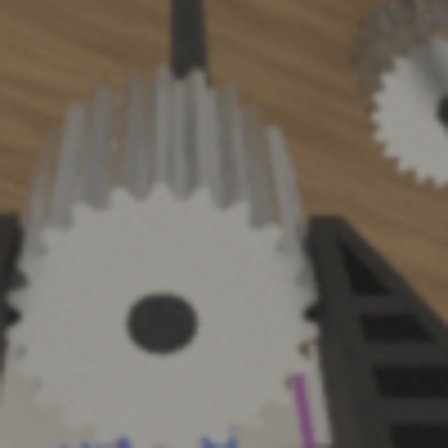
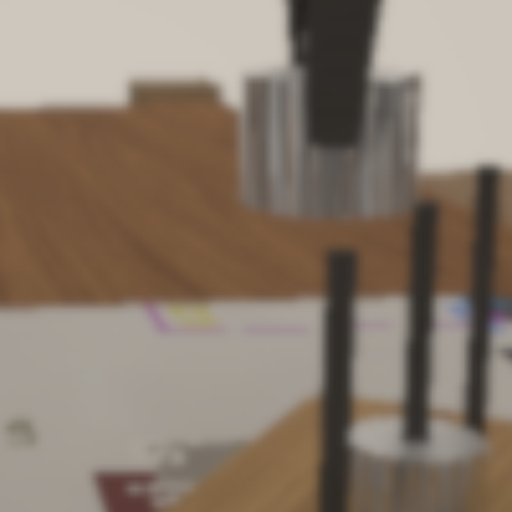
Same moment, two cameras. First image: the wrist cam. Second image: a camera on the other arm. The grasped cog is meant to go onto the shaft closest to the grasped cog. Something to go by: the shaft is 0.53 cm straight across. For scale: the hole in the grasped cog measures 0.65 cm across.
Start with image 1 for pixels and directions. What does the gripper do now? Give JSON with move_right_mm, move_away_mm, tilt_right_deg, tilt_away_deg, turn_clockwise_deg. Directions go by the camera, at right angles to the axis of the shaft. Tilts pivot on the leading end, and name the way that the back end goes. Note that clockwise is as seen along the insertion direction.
{"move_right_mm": 3.3, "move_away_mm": 3.1, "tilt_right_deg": 0, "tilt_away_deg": 0, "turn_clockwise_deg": 0}
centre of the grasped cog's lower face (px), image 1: (164,184)
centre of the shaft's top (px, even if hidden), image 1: (193,163)
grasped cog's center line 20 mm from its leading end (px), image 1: (162,316)
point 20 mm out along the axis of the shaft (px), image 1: (196,279)
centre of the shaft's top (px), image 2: (342,250)
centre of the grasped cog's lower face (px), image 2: (327,202)
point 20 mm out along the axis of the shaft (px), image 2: (346,130)
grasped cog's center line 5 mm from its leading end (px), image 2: (328,172)
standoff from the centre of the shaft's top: 9 mm
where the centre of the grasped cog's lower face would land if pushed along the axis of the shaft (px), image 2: (325,255)
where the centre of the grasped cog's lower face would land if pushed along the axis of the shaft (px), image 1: (164,140)
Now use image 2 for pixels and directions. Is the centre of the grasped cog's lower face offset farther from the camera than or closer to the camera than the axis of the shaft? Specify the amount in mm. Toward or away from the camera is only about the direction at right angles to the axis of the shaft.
closer, 4 mm
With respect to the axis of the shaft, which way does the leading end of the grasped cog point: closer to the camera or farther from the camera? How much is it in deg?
0°
